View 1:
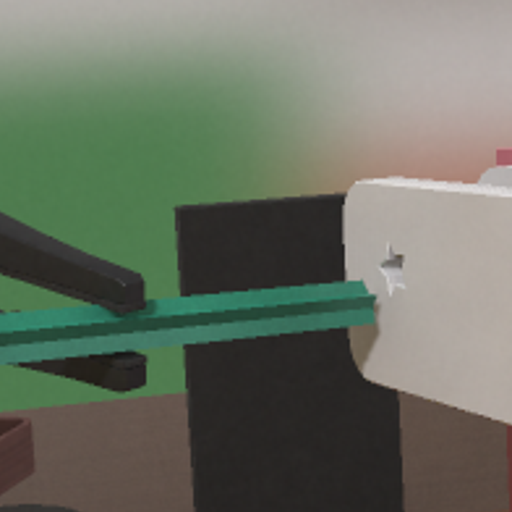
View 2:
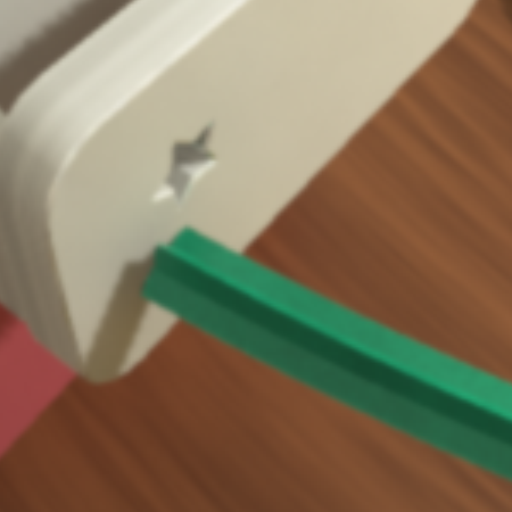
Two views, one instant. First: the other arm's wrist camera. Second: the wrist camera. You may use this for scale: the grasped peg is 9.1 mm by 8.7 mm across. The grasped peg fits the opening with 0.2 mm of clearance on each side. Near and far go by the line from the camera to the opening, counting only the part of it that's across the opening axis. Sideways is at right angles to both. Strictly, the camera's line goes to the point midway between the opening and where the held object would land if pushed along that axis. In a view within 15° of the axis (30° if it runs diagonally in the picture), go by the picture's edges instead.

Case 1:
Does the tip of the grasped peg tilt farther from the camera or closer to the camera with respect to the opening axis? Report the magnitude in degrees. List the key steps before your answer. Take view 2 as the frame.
If it were straight, the grasped peg would be seen about 66° from end-on
It's seen about 66° from end-on
Its rear end leans 66 - 66 = 0°
=> 0°
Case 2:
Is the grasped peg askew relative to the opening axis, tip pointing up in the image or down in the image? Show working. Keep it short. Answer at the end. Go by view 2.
Tip at (162, 264)
30 mm back along its center line: (423, 397)
If it were straight, that would be at (408, 427)
The difference has a component of 33.6 px up in the image
At about 10.07 px/mm, that's 33.6 / 10.07 = 3.3 mm
Its rear end leans asin(3.3 / 30) = 6° that way, so its tip points down in the image
=> Down
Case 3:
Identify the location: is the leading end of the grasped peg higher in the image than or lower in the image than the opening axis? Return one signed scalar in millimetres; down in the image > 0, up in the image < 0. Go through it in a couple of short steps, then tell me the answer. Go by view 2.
Tip at (162, 264), opening at (188, 166)
Gap along the axis ≈ 1.9 mm
Pushed straight in, it lands at (148, 254)
Its miss has a component of 94.2 px down in the image
Scale that way ≈ 9.58 px/mm
Offset = 94.2 / 9.58 = 9.8 mm
=> 9.8
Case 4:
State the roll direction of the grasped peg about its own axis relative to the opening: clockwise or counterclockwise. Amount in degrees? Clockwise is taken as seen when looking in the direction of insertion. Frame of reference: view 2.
Clockwise, 8°
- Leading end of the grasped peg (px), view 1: (367, 304)
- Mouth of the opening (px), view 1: (392, 269)
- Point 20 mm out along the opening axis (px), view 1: (300, 281)
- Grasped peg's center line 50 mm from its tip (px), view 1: (139, 327)
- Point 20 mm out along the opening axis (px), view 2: (347, 273)
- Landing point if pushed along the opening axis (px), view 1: (375, 303)
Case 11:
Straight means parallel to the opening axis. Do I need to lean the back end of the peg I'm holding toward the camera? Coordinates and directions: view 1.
No.
